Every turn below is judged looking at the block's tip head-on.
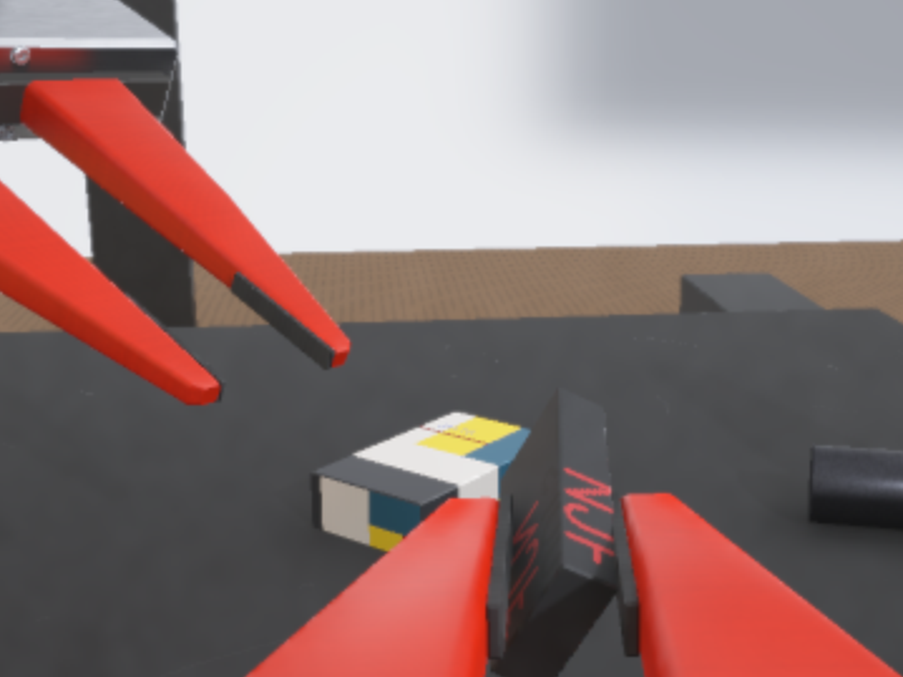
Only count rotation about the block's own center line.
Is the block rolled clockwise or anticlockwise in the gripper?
anticlockwise

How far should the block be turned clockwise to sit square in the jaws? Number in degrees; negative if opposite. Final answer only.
29
